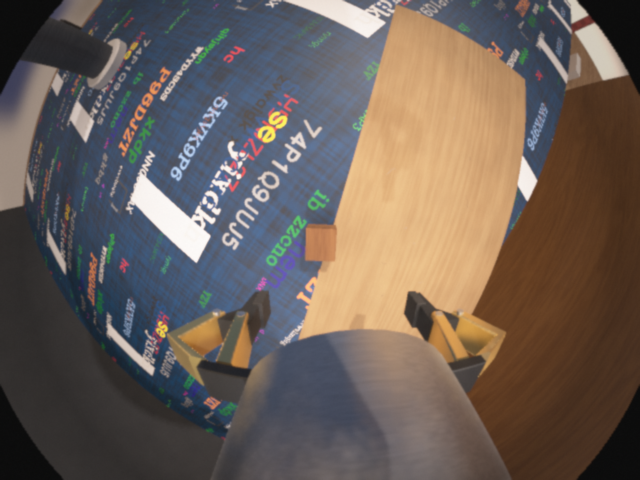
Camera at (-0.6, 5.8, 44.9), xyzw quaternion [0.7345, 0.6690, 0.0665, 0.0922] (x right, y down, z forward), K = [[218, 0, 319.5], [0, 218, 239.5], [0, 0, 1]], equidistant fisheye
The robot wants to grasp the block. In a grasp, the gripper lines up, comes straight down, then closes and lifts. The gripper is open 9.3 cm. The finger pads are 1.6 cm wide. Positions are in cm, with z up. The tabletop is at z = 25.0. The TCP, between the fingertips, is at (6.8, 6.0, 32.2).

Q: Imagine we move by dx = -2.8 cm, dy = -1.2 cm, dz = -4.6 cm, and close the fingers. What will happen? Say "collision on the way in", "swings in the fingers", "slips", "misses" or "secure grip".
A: misses
